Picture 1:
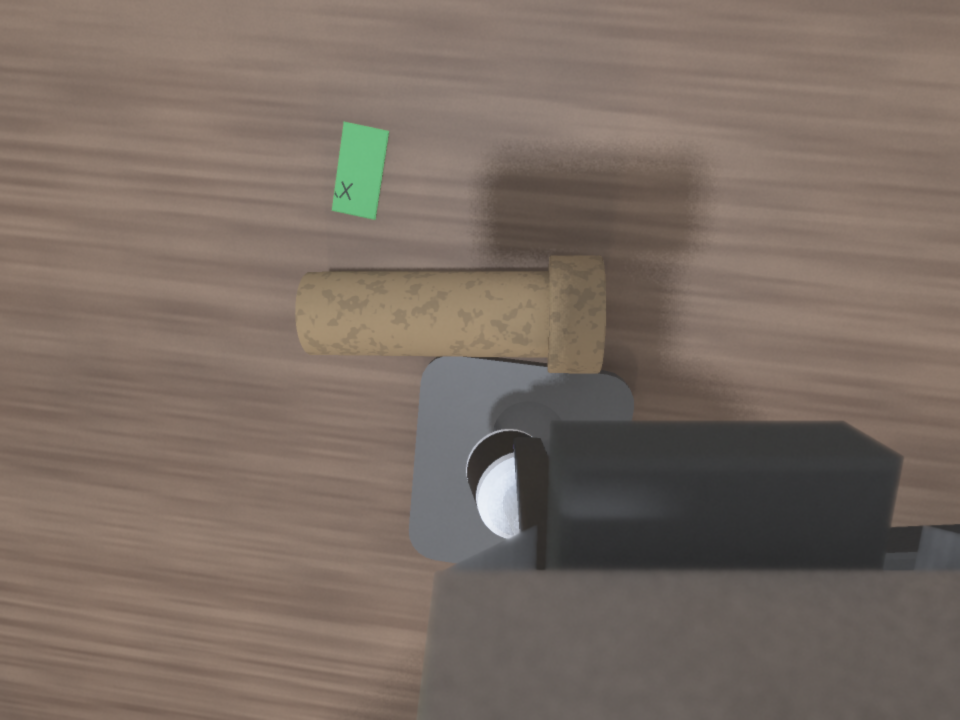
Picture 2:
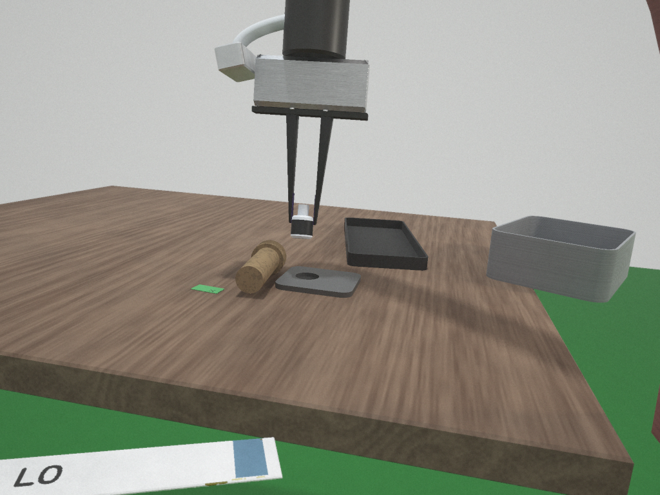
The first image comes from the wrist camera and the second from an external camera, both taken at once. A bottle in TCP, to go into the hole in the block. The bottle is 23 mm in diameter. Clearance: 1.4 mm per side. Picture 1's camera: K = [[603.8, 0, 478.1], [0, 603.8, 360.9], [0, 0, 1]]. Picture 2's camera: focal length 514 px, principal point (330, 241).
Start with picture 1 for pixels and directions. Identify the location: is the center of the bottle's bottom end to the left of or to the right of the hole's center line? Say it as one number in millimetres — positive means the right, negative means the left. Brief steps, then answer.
Leading end at (504, 464), hole at (529, 436)
Gap along the axis ≈ 42.4 mm
Pushed straight in, it lands at (511, 415)
Its miss has a component of 19.2 px to the left
Scale that way ≈ 2.83 px/mm
Offset = 19.2 / 2.83 = 6.8 mm
Answer: -6.8
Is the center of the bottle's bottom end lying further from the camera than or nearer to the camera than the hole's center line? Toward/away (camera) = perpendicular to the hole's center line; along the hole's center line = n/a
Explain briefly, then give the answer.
Picture 1: leading end at (504, 464), hole at (529, 436)
Picture 2: leading end at (301, 238), hole at (307, 276)
Let g be the gap along the axis, d the offset away from picture 1's camera, and s the offset to the right in picture 1
s ≈ -6.8 mm
In picture 1 it looks 8.5 mm out along the axis: 0.36 g + 0.93 d + 0.04 s = 8.5
In picture 2 it looks 39.1 mm out along the axis: 0.96 g - 0.06 d + 0.28 s = 39.1
Solving: g = 42.3 mm, d = -6.9 mm
Answer: Nearer
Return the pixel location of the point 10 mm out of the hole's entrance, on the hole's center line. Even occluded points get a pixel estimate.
(528, 446)
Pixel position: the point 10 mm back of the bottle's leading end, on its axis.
(512, 479)
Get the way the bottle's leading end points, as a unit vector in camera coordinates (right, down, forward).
[-0.17, -0.23, 0.96]
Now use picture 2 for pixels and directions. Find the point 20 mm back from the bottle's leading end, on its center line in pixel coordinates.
(302, 219)
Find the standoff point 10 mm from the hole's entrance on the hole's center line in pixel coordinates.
(307, 267)
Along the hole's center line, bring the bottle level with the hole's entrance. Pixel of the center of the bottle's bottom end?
(299, 277)
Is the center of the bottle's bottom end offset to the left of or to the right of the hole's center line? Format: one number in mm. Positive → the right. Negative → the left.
-8.4
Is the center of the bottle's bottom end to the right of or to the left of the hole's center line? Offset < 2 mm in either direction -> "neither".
Left
